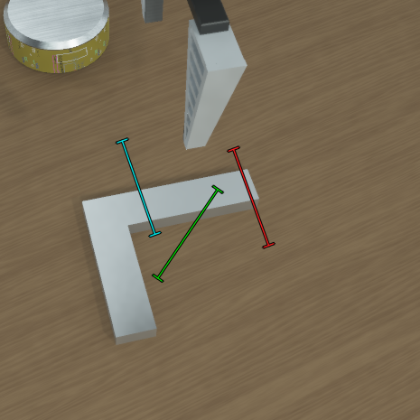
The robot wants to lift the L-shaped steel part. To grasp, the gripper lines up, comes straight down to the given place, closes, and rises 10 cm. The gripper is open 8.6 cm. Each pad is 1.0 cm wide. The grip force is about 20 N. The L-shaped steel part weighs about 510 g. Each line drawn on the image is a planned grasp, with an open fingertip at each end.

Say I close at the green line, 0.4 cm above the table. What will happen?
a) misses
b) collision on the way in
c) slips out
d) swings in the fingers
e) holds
b
